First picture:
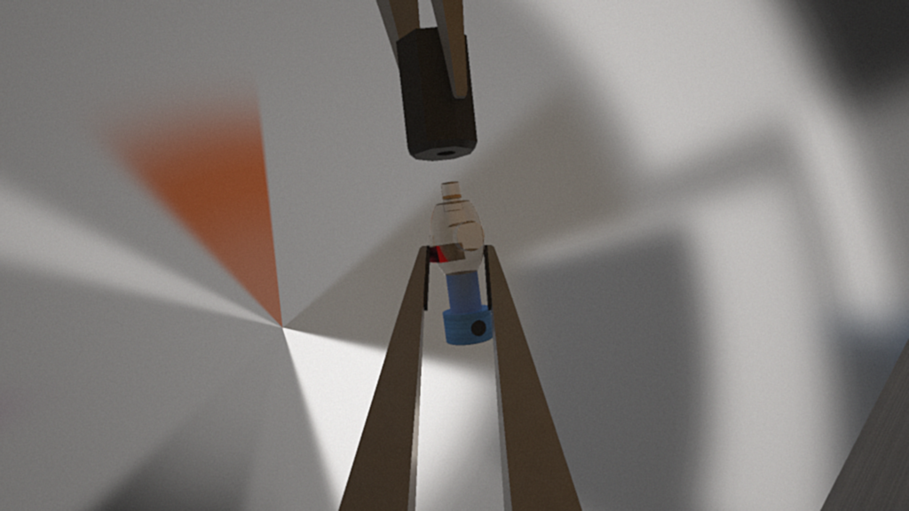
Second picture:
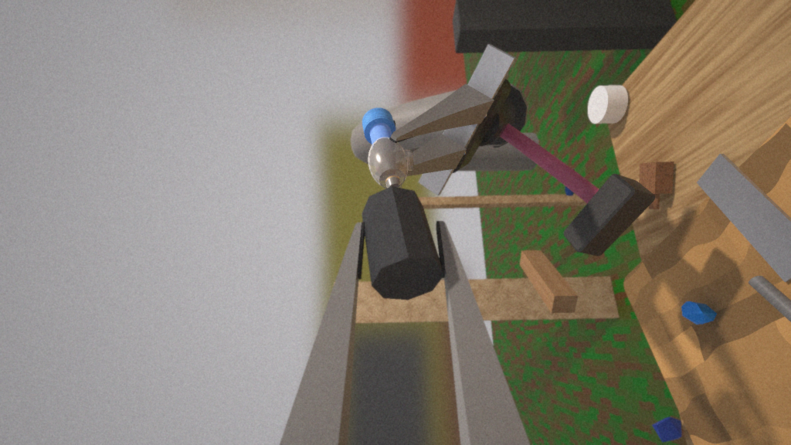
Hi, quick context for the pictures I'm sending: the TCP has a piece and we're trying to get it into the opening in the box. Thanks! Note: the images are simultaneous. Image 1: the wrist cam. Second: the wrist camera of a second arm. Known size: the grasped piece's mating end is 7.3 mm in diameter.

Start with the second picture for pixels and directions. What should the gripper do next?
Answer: Move the piece 1.6 mm left and 0.8 mm toward the camera. Then guide it straight in.
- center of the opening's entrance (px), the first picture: (446, 153)
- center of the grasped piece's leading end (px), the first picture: (450, 182)
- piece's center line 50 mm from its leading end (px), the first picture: (466, 311)
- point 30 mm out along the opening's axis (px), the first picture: (454, 231)
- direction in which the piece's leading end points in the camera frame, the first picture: [-0.13, -0.99, -0.05]
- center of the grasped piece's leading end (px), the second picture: (394, 189)
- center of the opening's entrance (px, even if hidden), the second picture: (395, 204)
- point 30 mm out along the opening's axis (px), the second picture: (386, 165)
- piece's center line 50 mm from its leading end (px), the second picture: (380, 131)
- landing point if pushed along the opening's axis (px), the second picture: (398, 205)
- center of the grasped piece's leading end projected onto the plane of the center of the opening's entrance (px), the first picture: (446, 152)
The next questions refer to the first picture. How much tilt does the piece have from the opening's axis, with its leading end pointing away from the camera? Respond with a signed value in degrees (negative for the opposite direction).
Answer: -1
